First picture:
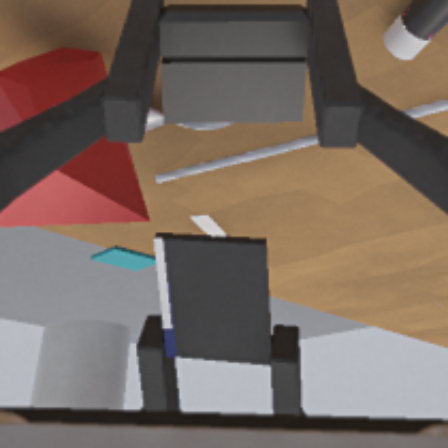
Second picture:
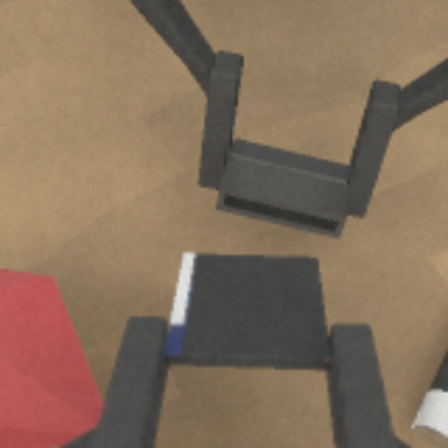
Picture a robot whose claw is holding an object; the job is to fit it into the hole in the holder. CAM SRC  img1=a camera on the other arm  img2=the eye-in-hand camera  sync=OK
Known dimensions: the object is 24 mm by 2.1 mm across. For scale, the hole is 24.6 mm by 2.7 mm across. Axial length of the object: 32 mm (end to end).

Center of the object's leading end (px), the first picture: (209, 237)
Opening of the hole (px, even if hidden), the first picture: (232, 113)
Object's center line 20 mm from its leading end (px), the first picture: (215, 314)
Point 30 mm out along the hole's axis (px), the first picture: (230, 223)
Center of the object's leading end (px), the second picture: (250, 259)
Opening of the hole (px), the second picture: (280, 213)
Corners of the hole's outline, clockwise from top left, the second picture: (225, 194), (338, 221), (334, 231), (223, 205)
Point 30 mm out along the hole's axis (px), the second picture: (266, 301)
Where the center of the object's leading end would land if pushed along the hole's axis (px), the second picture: (265, 183)
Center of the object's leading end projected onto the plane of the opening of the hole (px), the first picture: (209, 134)
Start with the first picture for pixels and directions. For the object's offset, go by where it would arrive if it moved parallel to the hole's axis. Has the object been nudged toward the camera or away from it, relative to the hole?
Toward it
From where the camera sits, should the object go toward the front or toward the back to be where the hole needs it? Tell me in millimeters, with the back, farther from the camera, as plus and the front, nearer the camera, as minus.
+6.4 mm
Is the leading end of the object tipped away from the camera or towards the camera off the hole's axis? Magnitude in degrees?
9° away
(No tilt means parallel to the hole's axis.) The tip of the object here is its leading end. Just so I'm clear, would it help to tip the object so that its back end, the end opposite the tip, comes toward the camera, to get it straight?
No
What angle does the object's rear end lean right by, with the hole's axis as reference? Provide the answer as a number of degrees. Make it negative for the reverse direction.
4
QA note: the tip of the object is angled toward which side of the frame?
Left
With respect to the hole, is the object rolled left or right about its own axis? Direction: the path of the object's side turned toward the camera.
Left
